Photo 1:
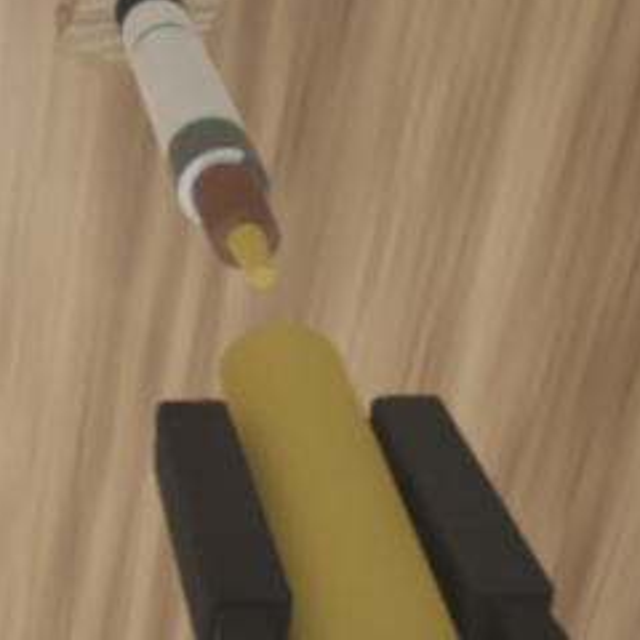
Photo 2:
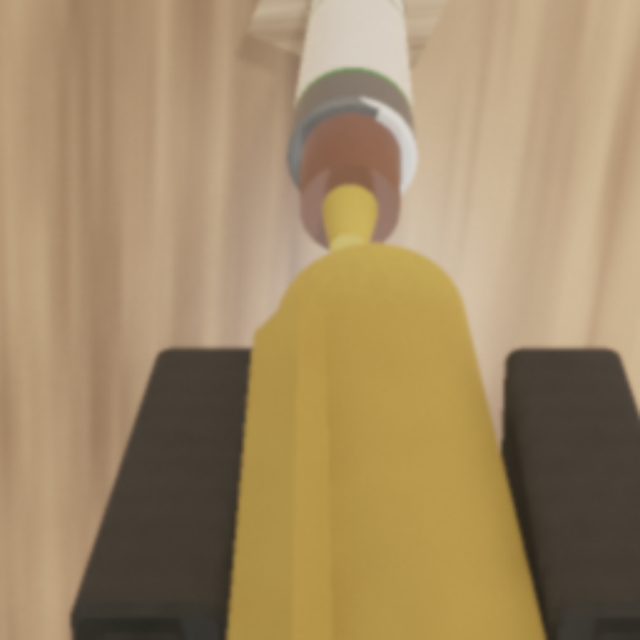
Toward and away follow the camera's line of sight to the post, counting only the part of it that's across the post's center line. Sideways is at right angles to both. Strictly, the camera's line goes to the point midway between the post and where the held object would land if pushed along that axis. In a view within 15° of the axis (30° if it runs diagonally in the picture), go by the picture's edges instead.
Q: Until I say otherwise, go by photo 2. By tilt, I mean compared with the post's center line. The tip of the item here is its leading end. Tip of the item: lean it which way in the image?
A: Right
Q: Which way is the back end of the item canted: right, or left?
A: It's canted right.
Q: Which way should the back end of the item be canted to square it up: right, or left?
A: It should be canted left.
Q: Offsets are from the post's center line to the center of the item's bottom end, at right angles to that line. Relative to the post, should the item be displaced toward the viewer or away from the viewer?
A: Away from the viewer
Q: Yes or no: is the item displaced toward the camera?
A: Yes
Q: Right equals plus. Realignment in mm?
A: -2.0 mm
